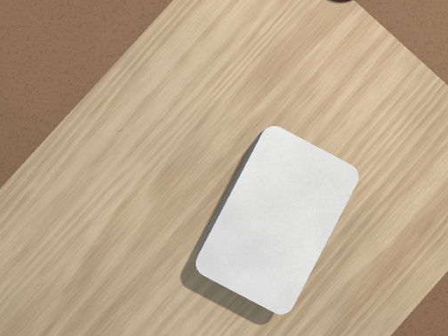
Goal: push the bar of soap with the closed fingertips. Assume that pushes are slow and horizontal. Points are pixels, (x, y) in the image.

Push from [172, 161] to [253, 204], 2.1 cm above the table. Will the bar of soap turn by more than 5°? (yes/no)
no
